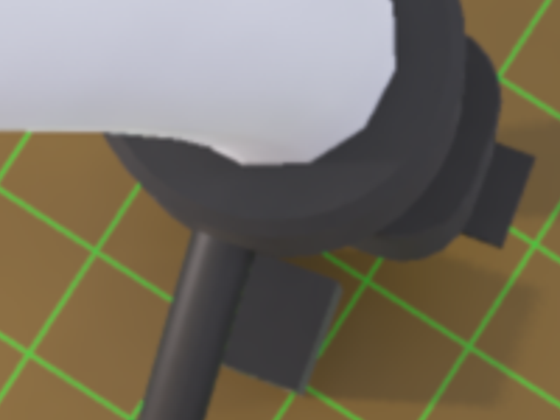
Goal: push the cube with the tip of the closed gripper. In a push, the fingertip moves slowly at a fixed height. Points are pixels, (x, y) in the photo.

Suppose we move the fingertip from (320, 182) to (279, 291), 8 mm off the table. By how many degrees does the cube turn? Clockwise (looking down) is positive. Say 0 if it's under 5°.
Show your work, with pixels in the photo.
In the photo, it goes mostly down.
The center of mass is at (266, 320).
The push's line passes through the center of mass.
Pushing down, through the center of mass, slides it with almost no turn.
Answer: 0
